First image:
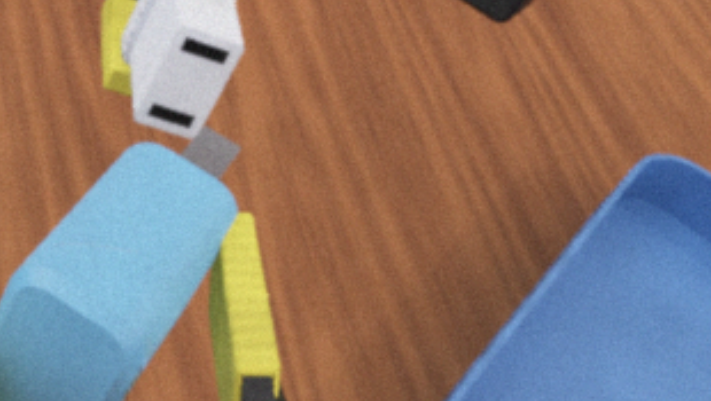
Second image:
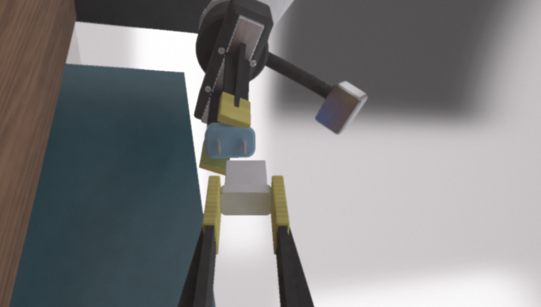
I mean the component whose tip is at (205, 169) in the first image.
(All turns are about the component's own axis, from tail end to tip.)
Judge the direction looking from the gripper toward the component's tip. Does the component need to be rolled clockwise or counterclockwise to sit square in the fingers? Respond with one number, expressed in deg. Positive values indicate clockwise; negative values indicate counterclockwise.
-22
